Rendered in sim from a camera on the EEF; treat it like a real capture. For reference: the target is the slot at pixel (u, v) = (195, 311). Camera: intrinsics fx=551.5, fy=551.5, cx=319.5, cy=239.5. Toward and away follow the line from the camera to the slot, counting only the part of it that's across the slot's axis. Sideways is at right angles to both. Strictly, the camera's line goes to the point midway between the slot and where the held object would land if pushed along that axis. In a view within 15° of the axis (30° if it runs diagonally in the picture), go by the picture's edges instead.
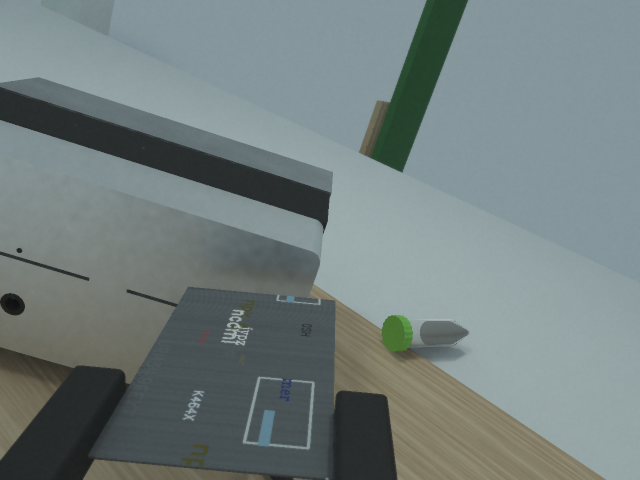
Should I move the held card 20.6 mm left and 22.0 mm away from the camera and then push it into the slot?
No. Twist the held card 12.7° clockwise, as seen from its tail end. Then make that move, and push it straight in.
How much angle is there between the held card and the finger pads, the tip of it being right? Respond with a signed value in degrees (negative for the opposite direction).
-0.2
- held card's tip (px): [261, 294]
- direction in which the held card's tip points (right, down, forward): [0.03, -0.35, 0.93]
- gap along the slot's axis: 8.4 mm
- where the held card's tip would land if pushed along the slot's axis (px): [264, 284]
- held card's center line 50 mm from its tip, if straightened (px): [237, 373]
